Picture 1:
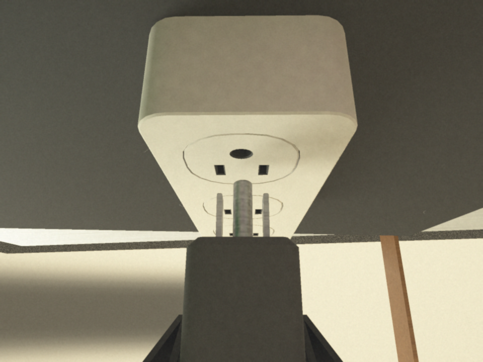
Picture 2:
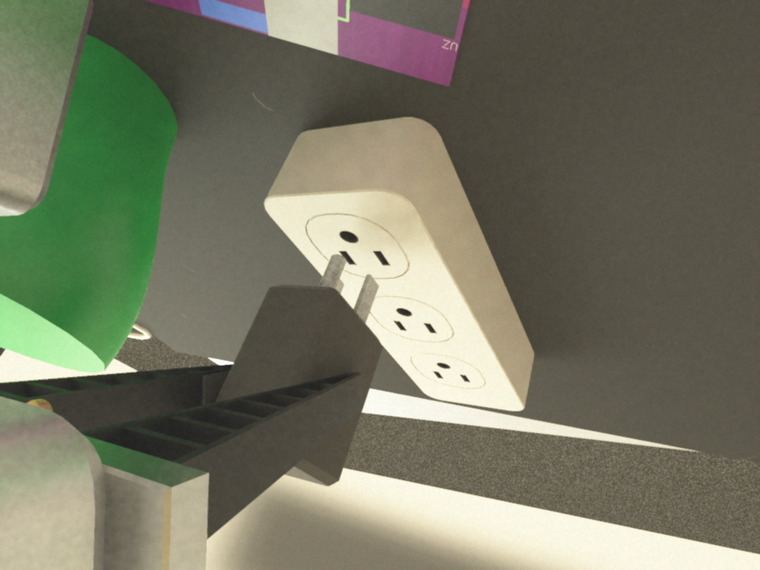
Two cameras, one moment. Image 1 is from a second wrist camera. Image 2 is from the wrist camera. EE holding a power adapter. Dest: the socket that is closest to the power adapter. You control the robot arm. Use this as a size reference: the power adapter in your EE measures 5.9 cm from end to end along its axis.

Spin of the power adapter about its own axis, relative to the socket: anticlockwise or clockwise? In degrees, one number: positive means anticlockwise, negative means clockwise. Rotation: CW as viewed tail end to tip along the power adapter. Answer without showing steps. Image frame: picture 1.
-1
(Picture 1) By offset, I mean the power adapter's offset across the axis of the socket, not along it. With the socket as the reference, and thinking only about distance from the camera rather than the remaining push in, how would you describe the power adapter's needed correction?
Further from the camera
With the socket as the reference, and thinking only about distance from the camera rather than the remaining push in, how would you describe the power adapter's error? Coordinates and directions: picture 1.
Closer to the camera than the target
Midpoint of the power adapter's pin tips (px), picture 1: [242, 190]
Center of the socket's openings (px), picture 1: [241, 163]
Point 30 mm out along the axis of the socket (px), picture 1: [241, 273]
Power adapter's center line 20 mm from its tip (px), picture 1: [242, 266]
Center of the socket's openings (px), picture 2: [357, 248]
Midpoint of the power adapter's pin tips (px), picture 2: [348, 269]
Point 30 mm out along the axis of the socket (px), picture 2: [323, 333]
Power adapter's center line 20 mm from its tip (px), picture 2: [325, 327]
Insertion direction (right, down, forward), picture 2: [0.30, -0.84, 0.46]
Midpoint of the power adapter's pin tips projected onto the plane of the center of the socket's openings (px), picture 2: [357, 246]
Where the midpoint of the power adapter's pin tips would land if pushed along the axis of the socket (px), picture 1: [242, 161]
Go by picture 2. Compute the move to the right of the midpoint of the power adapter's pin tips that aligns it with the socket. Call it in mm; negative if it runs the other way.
0
